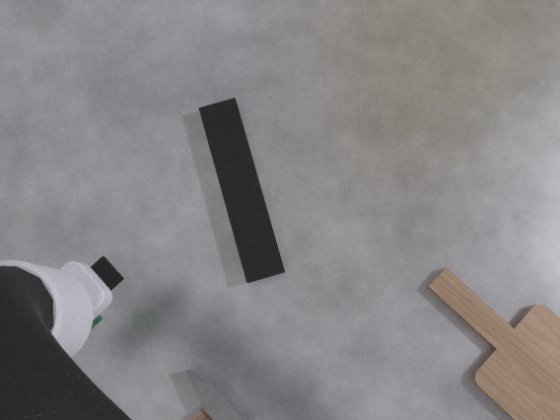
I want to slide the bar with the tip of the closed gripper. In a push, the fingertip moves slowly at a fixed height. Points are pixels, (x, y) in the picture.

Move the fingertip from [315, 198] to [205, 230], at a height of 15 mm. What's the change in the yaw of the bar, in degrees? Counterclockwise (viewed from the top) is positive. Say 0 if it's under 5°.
-44
